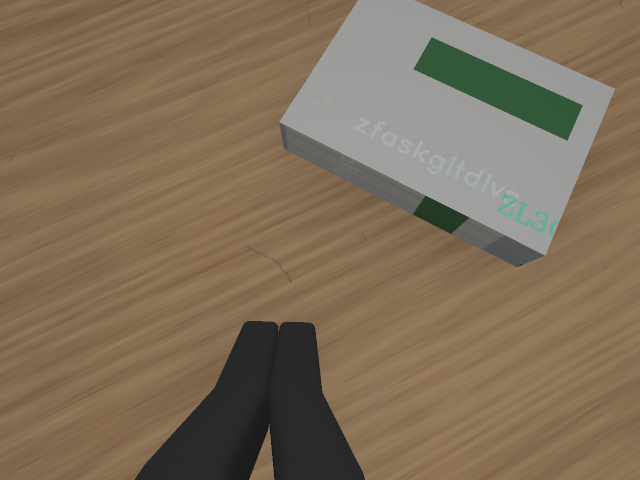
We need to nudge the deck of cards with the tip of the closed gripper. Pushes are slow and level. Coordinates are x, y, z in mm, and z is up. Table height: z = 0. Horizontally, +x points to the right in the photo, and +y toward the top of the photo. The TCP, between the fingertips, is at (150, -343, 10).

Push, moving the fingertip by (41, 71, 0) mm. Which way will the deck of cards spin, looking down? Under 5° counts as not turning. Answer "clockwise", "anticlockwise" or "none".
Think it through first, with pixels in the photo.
The push goes from (279, 344) to (416, 106).
In the photo, it goes mostly up.
The center of mass is at (441, 120). Projected to the push's height, it's at (443, 116).
The push's line passes left of the center of mass.
Pushing up, left of the center of mass, turns it clockwise.
Answer: clockwise

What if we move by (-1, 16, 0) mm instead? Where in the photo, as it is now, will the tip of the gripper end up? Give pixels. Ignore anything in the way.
(277, 285)
